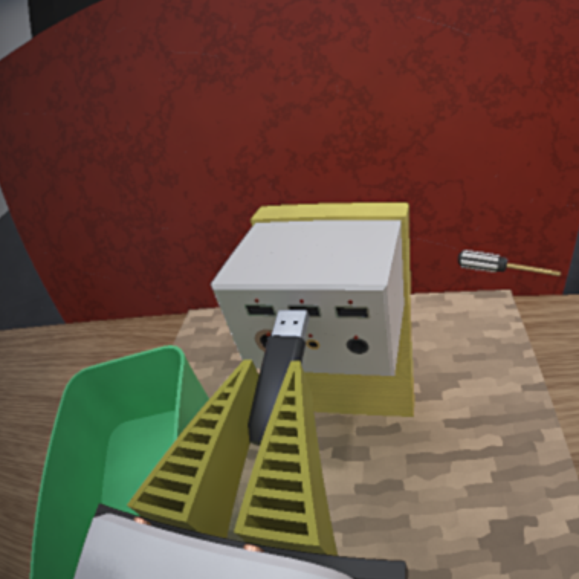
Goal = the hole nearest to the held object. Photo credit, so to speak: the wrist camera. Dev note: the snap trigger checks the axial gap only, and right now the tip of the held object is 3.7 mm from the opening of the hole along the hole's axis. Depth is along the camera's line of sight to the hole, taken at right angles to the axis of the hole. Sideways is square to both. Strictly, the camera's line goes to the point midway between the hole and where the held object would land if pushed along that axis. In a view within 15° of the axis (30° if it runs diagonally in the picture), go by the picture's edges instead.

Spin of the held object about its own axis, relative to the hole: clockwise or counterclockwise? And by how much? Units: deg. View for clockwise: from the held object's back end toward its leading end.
1° counterclockwise

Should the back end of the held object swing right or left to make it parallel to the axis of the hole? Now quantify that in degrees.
7° left

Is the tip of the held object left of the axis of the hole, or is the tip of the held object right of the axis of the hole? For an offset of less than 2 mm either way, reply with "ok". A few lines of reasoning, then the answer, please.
Leading end at (294, 313), hole at (304, 311)
Gap along the axis ≈ 3.7 mm
Pushed straight in, it lands at (296, 307)
Its miss has a component of 8.4 px left
Scale that way ≈ 2.48 px/mm
Offset = 8.4 / 2.48 = 3.4 mm
Answer: left

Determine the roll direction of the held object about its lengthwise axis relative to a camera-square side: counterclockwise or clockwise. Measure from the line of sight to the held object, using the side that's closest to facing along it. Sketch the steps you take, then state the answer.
Across its leading end, its midline runs from (280, 313) to (308, 313)
Square to the camera, that would run from (279, 309) to (308, 317)
So it's rolled about 26° counterclockwise
Answer: counterclockwise

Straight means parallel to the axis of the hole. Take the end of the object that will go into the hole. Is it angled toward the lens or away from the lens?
Toward the lens

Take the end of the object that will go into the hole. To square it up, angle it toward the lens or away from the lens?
Away from the lens

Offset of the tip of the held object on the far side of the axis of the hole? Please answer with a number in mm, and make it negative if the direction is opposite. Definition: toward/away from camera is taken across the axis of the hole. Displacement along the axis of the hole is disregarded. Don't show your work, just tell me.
-0.3

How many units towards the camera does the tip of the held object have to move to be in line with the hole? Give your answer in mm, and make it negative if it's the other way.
-0.3
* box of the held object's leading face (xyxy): [278, 310, 310, 316]
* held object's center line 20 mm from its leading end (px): (282, 358)
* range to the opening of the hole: 16.4 cm
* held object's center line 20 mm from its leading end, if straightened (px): (279, 350)
